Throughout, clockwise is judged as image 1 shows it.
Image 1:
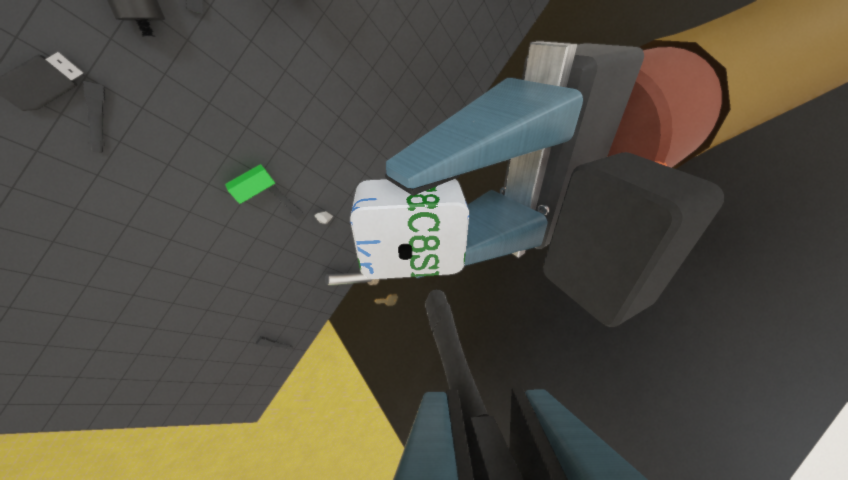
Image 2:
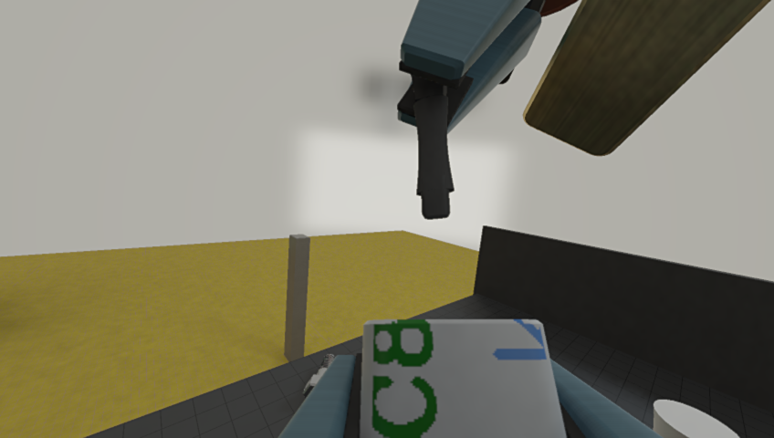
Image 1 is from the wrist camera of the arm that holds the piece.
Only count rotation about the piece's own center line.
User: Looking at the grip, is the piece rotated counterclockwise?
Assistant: No
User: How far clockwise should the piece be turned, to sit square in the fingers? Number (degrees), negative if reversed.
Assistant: -21
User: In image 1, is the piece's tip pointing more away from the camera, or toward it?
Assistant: Away
